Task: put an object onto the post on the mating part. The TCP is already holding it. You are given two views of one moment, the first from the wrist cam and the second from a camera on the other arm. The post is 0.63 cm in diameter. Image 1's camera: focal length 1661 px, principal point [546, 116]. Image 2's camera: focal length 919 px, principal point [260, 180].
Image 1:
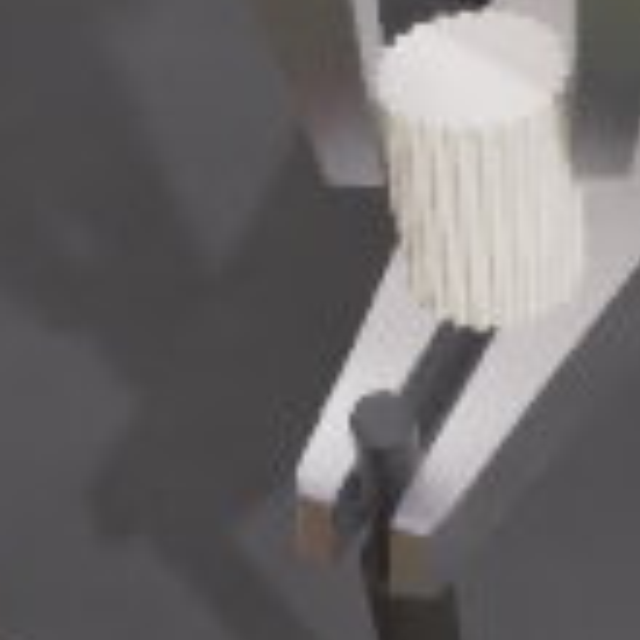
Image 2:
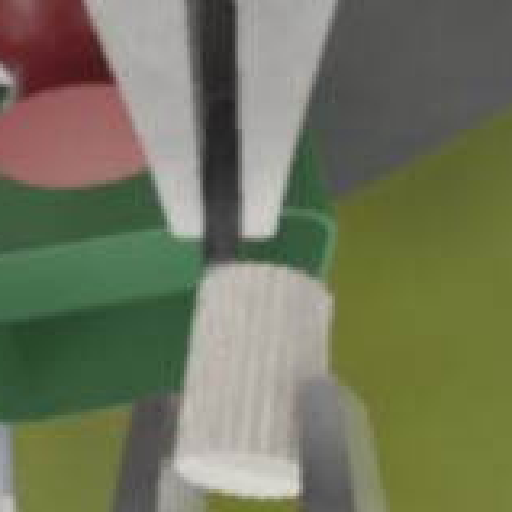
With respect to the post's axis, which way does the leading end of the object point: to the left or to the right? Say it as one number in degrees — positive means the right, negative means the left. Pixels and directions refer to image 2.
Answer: 6
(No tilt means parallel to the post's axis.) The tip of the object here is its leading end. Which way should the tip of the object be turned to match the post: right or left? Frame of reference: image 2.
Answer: Left
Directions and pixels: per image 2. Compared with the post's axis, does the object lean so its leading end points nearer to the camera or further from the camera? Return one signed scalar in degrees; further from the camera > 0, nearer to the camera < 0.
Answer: 7
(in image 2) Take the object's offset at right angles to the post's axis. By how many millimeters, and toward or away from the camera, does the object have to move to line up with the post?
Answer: 13.9 mm away from the camera.
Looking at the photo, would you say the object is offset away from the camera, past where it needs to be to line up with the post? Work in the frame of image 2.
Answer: No
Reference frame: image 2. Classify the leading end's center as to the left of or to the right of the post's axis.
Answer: Right
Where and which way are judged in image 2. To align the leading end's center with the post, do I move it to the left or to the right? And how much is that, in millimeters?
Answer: Left, 6.1 mm
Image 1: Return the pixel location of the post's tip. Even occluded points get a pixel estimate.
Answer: [381, 414]
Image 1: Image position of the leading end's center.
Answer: [495, 264]
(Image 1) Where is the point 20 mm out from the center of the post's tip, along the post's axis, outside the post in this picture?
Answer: [359, 287]
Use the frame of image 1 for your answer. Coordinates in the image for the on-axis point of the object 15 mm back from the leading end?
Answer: [480, 142]
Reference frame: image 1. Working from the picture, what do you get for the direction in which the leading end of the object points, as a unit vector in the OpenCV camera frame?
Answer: [0.06, 0.77, 0.63]
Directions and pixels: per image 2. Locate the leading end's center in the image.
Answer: [265, 295]
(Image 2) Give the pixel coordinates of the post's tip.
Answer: [221, 270]
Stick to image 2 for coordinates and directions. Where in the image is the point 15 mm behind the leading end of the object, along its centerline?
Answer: [253, 406]
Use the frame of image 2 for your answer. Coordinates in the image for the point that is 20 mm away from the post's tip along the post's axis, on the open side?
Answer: [218, 406]
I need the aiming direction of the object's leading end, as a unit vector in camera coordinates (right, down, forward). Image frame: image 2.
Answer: [0.10, -0.82, 0.56]
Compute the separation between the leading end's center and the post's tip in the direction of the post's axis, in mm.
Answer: 8.8 mm
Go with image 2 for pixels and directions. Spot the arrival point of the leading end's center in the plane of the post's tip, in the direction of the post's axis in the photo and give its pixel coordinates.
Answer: [264, 233]
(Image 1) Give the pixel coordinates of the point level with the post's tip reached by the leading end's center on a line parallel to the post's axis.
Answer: [498, 318]
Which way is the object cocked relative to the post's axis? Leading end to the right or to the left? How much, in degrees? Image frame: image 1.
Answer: Right, 1°
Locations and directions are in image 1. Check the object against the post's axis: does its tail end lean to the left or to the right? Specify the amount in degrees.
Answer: Left, 1°
